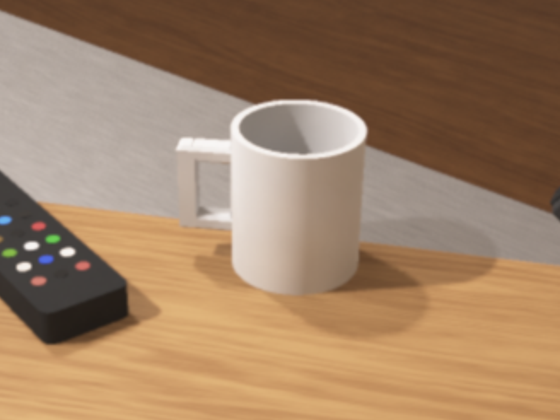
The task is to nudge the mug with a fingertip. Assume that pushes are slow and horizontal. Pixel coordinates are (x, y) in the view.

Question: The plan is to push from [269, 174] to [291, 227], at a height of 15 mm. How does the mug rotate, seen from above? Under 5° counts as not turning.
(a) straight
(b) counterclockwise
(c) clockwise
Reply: c
